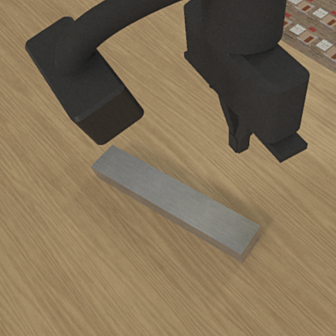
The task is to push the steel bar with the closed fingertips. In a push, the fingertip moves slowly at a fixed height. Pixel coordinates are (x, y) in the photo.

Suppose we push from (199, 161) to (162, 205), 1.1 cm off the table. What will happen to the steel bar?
It slides, and turns counterclockwise by about 15° (seen from above).
